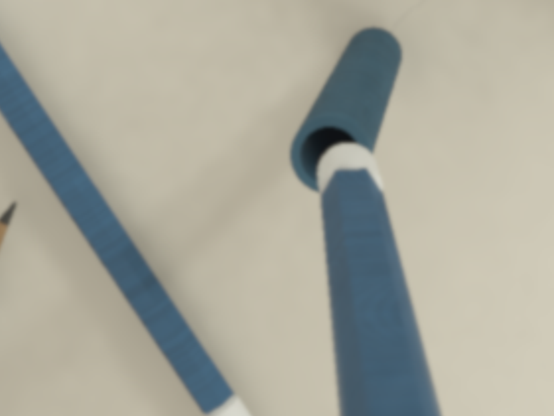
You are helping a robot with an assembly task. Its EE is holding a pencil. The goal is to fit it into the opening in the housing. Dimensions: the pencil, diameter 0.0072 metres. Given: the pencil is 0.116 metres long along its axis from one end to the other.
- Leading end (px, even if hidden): (347, 170)
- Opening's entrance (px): (330, 155)
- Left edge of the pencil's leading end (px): (326, 171)
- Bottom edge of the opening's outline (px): (330, 185)
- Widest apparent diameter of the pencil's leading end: 43 px
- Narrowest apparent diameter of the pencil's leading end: 41 px
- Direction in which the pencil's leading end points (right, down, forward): [-0.12, -0.16, 0.98]
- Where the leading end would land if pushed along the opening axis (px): (352, 156)
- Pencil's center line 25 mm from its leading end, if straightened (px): (325, 230)
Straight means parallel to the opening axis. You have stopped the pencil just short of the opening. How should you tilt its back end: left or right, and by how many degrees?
Left, 8°
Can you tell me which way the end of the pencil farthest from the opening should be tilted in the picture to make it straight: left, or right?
Left
